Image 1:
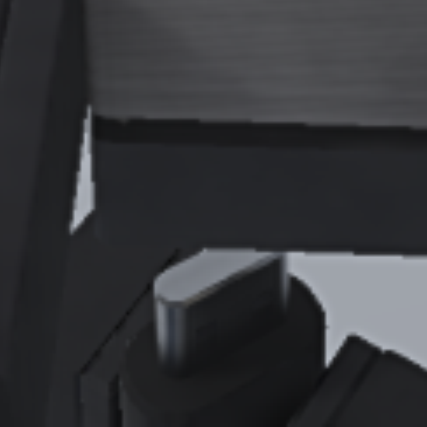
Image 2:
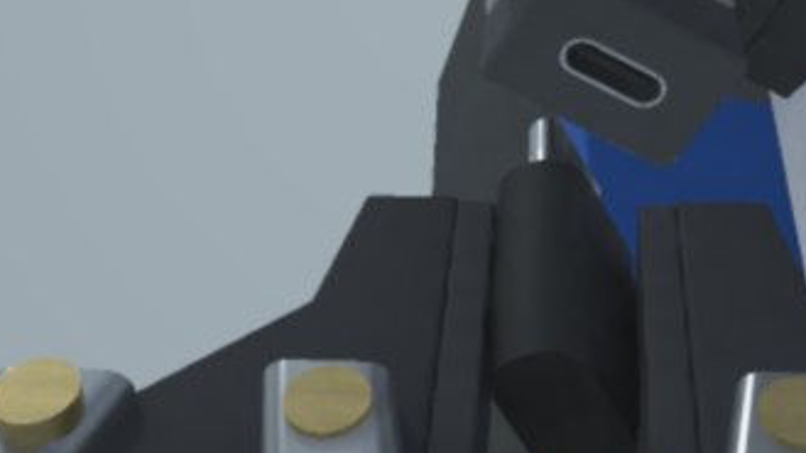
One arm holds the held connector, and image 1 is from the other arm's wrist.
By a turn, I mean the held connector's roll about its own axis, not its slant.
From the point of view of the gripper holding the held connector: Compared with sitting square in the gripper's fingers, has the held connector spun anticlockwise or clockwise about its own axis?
Anticlockwise
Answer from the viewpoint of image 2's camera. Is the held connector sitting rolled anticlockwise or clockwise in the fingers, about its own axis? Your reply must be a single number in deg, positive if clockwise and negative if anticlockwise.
-26
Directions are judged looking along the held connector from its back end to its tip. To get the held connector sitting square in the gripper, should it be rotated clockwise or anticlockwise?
Clockwise
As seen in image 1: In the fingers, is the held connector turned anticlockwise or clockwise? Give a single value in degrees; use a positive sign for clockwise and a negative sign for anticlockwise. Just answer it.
26
